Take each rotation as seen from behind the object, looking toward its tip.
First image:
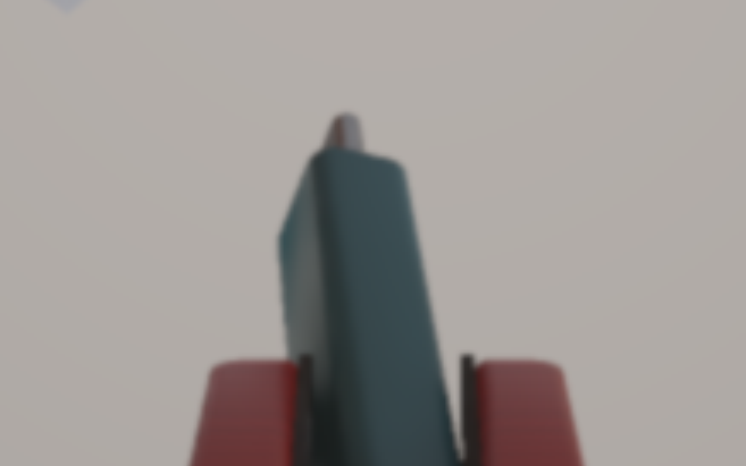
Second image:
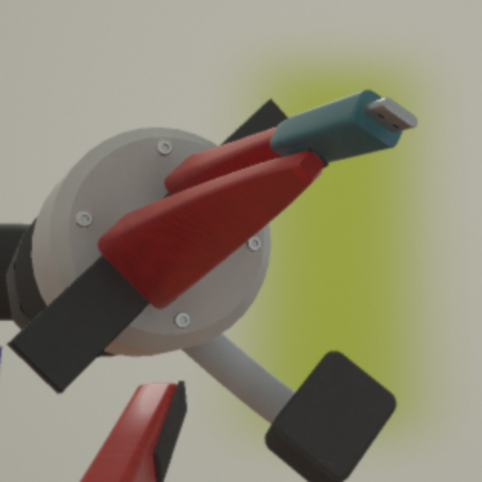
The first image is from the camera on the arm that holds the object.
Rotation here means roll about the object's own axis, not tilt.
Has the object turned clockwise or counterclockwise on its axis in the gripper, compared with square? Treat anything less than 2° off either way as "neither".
Clockwise
